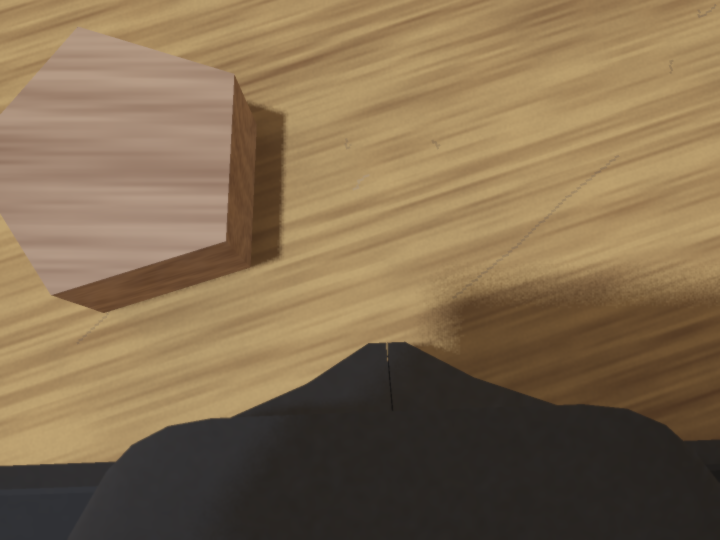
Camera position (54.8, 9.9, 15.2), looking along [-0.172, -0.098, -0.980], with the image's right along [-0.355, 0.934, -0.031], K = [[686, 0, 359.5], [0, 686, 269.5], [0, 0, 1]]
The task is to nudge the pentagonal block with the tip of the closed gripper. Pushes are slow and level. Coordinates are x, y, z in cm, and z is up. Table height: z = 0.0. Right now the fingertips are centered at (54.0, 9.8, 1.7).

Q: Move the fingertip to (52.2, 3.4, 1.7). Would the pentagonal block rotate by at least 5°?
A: No
